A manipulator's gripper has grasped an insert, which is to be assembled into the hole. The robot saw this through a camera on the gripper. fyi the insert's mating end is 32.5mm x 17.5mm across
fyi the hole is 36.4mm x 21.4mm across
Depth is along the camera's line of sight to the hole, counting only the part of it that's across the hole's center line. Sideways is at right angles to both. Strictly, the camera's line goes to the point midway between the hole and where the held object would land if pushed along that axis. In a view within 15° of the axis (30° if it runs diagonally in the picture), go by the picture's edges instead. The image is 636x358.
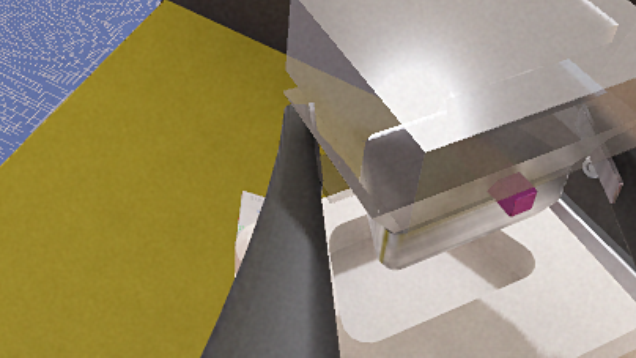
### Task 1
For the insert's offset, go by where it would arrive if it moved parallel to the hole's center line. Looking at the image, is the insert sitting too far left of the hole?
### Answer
No
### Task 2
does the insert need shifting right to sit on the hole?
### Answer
no
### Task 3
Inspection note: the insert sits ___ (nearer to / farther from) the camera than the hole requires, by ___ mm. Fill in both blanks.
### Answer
Nearer to, 0.6 mm
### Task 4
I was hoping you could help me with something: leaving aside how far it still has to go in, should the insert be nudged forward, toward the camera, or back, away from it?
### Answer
back
